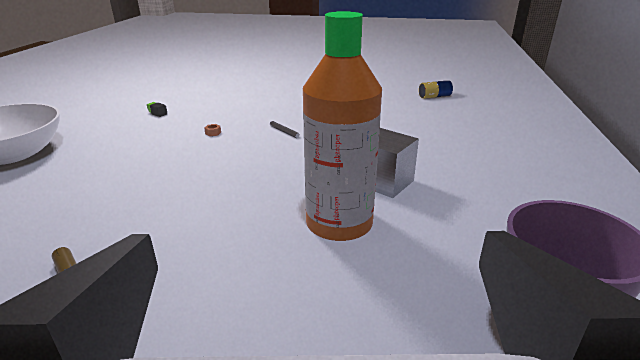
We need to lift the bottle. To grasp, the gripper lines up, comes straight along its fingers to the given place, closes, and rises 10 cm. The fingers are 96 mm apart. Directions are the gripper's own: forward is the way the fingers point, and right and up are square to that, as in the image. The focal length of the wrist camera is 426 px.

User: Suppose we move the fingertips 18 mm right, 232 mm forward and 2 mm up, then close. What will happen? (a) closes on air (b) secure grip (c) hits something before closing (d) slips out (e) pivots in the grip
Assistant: d
